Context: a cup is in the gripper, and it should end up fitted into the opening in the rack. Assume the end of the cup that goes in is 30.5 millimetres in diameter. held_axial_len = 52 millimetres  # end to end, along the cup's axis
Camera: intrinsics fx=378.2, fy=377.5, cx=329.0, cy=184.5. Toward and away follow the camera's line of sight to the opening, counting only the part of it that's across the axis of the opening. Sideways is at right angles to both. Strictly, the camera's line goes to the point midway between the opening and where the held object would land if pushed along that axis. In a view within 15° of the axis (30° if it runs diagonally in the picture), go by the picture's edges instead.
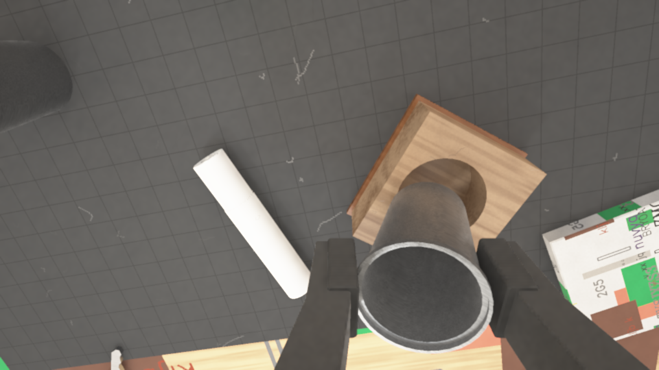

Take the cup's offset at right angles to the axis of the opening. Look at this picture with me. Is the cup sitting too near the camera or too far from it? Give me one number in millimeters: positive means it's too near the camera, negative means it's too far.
-2.0 mm
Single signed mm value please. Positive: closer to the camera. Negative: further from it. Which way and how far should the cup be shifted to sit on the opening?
2.0
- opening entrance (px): (441, 200)
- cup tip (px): (426, 216)
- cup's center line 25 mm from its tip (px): (423, 250)
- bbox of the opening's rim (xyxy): [396, 158, 486, 238]
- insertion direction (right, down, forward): [0.03, -0.39, 0.92]
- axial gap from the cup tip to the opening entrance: 3.7 mm
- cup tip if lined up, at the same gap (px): (443, 204)
